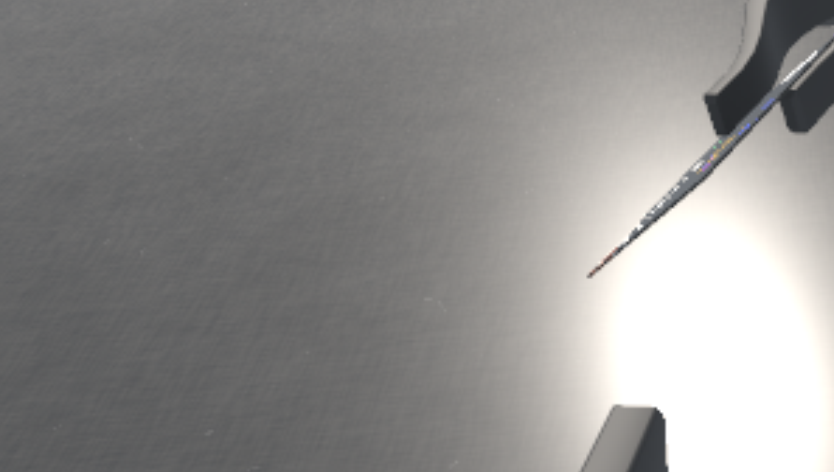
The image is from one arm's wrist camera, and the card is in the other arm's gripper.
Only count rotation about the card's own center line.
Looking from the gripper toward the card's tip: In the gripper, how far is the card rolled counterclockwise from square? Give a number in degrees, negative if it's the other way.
-31
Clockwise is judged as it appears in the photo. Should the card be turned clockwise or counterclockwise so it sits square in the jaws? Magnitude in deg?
clockwise, 31 degrees
